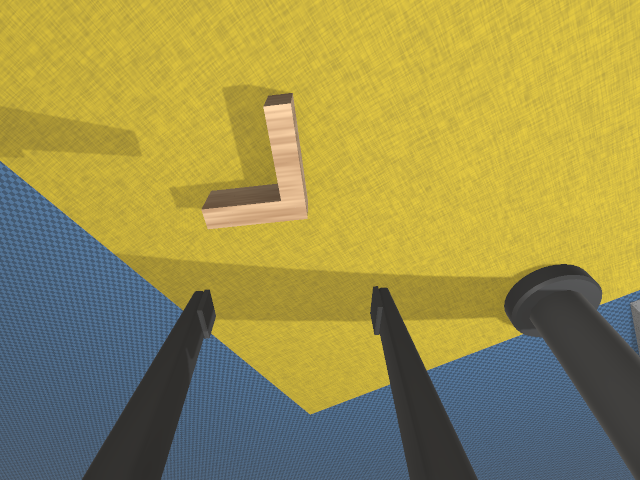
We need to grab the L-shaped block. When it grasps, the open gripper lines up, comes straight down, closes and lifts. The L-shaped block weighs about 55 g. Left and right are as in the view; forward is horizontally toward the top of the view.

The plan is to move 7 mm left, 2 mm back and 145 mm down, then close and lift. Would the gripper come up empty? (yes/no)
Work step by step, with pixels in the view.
Open fingertips: (245, 177) and (336, 176)
Their height above the table: 12 mm
Way in: clear.
The fingers overlap it by 21 mm from their tips.
Width at the pads: 19 mm
Once gripped, the pads press on it head-on.
Weight: about 55 g
Center of mass: (270, 179), 17 mm horizontally from the middle of where it's gripped
The pads can hold that.
Answer: no
